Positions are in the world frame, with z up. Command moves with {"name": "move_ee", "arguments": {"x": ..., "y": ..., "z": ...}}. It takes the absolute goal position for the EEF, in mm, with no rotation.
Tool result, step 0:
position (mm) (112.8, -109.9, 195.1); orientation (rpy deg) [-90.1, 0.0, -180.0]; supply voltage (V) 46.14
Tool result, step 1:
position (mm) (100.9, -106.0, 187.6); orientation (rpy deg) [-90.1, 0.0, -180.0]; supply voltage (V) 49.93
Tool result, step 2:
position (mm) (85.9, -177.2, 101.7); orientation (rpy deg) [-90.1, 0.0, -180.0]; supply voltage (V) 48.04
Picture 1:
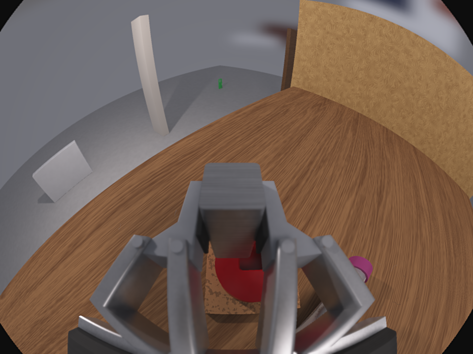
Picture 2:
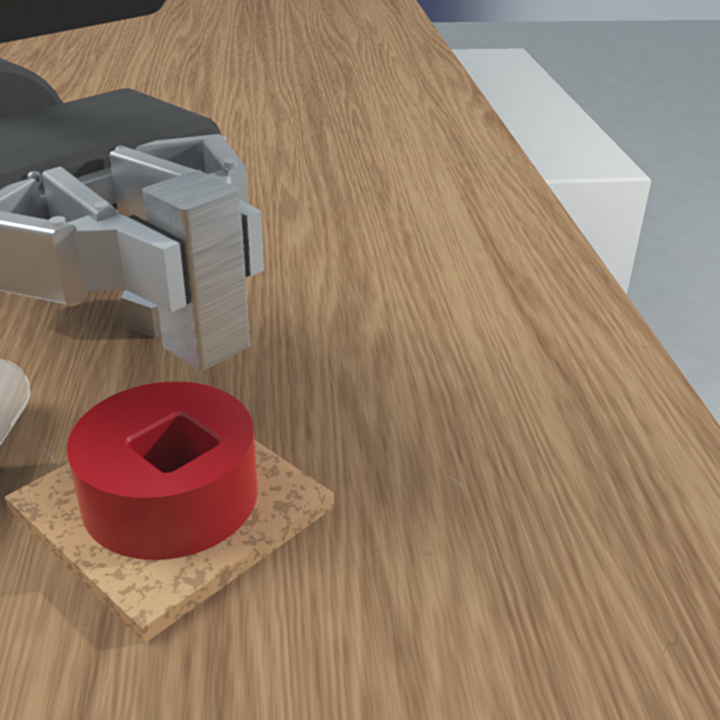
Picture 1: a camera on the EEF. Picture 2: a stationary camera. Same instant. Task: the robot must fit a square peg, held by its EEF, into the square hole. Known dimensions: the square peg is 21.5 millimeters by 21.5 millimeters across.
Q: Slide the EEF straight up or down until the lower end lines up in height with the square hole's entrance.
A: {"name": "move_ee", "arguments": {"x": 85.9, "y": -177.2, "z": 70.8}}
